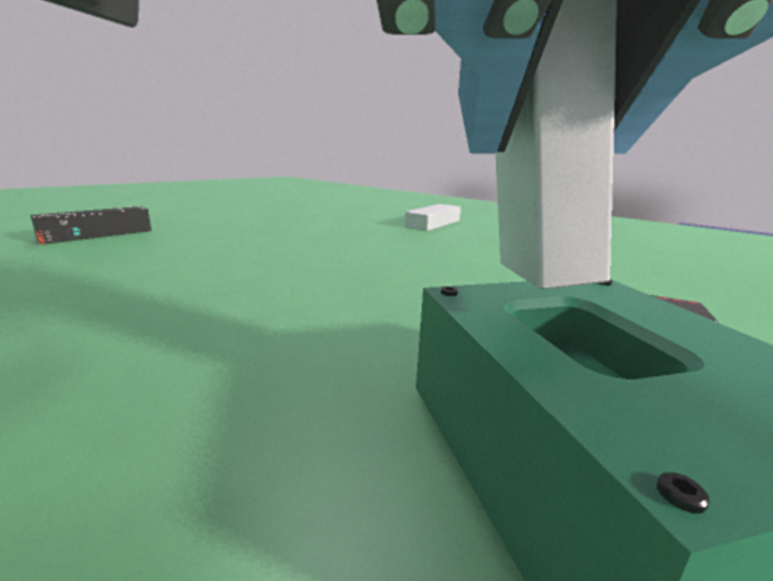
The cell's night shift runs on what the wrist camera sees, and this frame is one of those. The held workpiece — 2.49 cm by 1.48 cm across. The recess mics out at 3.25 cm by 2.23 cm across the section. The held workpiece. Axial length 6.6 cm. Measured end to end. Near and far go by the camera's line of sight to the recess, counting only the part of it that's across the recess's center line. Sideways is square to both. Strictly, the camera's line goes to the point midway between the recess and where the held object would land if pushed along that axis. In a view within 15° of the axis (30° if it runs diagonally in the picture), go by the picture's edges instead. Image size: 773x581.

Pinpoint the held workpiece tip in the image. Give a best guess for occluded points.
(547, 271)

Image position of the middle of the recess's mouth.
(589, 328)

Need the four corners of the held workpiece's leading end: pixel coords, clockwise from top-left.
(501, 264), (553, 258), (608, 281), (540, 289)

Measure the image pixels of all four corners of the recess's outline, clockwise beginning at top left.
(504, 303), (578, 298), (704, 362), (606, 375)

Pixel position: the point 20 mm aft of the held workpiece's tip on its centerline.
(546, 185)

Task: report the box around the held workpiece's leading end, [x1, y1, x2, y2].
[501, 258, 608, 289]

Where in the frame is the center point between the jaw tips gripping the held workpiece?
(537, 121)

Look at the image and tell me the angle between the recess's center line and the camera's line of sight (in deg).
68

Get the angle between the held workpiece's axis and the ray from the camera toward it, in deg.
75

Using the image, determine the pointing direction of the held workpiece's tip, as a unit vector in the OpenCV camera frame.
[0.13, 0.96, 0.24]

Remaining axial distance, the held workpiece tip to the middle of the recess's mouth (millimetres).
10.5 mm

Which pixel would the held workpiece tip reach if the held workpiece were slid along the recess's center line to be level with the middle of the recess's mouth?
(540, 312)

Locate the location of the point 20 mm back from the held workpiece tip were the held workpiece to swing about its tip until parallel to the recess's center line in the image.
(563, 184)

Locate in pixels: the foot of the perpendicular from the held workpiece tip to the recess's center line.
(599, 284)

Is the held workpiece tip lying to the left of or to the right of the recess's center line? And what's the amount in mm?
10.6 mm left

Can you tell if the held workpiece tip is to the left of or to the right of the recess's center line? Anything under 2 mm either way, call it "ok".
left

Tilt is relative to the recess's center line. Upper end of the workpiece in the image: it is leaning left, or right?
left

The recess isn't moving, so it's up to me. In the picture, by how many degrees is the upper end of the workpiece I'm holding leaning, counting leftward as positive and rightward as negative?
10°

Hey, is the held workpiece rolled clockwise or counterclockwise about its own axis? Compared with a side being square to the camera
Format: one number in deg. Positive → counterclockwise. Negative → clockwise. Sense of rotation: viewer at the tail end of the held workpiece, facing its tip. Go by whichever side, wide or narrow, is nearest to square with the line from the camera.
+24

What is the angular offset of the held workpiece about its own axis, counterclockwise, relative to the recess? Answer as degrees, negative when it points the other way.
-13

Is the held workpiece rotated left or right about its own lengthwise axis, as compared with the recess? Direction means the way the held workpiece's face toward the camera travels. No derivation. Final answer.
left

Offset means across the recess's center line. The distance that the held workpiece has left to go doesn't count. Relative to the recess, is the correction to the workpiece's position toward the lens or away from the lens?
Toward the lens

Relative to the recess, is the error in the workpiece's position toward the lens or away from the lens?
Away from the lens

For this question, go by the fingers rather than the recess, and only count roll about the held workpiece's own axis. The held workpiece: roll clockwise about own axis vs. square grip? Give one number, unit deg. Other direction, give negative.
0
